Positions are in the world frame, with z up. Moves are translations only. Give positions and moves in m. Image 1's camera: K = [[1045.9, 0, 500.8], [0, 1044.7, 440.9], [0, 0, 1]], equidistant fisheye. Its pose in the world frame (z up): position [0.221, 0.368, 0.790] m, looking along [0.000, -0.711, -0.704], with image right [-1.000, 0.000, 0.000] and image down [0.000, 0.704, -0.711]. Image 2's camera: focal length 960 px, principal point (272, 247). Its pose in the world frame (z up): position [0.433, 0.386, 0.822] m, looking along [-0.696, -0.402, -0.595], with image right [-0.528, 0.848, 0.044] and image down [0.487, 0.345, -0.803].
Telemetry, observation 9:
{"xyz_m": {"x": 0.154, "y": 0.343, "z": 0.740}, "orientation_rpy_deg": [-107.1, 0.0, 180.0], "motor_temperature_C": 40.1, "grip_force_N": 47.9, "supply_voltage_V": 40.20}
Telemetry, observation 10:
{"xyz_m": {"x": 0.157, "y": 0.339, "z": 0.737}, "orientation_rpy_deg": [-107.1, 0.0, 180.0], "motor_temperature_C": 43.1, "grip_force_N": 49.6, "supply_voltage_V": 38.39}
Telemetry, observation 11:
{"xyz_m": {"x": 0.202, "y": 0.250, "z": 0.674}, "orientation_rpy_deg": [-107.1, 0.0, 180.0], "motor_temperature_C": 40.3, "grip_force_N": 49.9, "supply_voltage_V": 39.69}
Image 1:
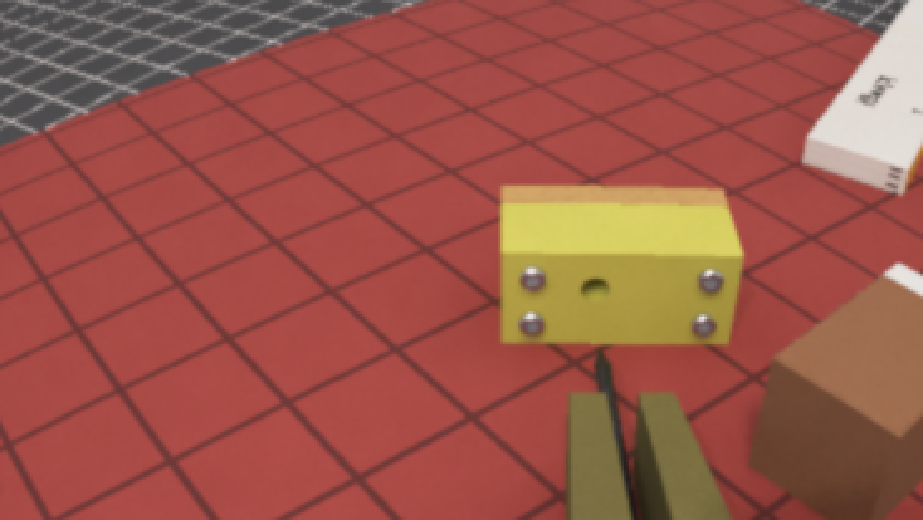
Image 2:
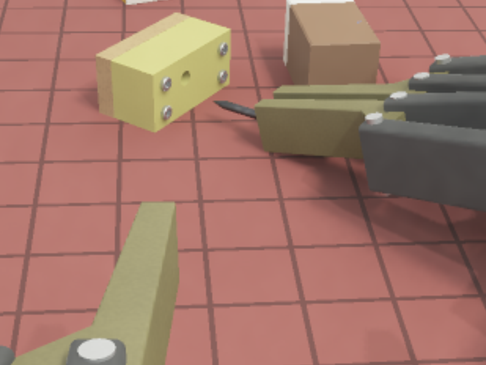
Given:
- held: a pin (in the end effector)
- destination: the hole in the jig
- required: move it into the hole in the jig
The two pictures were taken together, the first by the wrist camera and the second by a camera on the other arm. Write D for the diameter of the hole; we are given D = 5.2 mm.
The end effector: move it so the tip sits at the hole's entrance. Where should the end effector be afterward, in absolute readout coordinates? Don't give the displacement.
{"x": 0.202, "y": 0.239, "z": 0.679}
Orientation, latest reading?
[-107.1, 0.0, 180.0]
